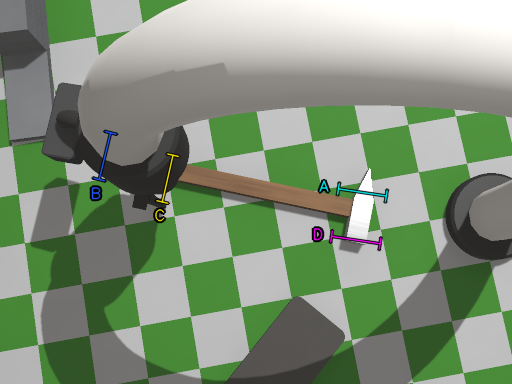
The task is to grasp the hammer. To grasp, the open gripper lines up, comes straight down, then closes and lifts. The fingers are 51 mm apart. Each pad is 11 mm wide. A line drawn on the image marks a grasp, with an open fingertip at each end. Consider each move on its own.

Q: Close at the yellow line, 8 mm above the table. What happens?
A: It swings in the fingers, since they grip too far from its center of mass.

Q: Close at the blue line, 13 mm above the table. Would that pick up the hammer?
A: No

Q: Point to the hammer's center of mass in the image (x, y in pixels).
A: [337, 208]
